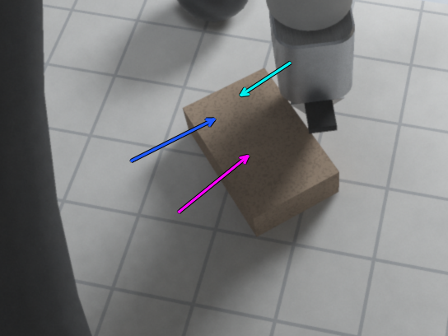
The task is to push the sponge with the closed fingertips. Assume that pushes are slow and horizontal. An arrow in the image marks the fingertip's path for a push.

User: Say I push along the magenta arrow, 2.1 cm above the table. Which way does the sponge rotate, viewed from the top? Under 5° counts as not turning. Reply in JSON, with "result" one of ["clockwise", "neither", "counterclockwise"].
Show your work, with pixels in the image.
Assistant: The push goes from (179, 211) to (247, 156).
In the image, it goes mostly right.
The center of mass is at (260, 149). Projected to the push's height, it's at (259, 145).
The push's line passes through the center of mass.
Pushing right, through the center of mass, slides it with almost no turn.
Answer: {"result": "neither"}
